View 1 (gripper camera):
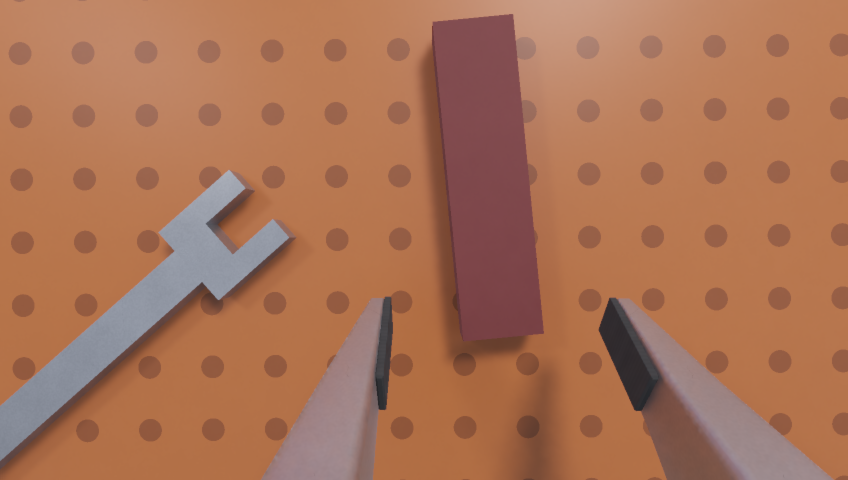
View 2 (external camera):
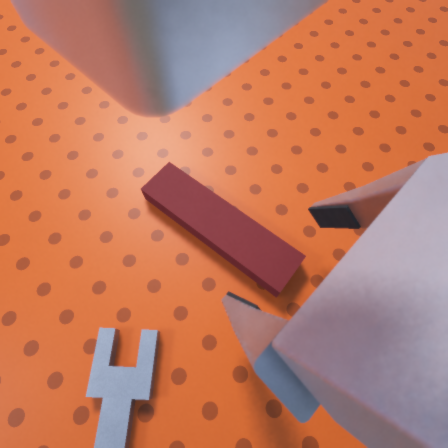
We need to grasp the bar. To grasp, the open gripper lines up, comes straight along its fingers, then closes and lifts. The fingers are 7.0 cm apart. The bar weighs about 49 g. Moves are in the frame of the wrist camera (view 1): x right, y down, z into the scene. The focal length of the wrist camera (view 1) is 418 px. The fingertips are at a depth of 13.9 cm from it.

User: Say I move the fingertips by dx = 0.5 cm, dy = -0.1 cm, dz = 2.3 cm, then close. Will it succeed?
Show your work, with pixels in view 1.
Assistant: Open fingertips: [409, 298] and [590, 299]
Their height above the table: 1.1 cm
Way in: clear.
The fingers overlap it by 1.0 cm from their tips.
Width at the pads: 3.2 cm
Once gripped, the pads press on it about 10° from head-on.
Weight: about 49 g
Center of mass: [485, 180]
The pads can hold that.
Answer: Yes.
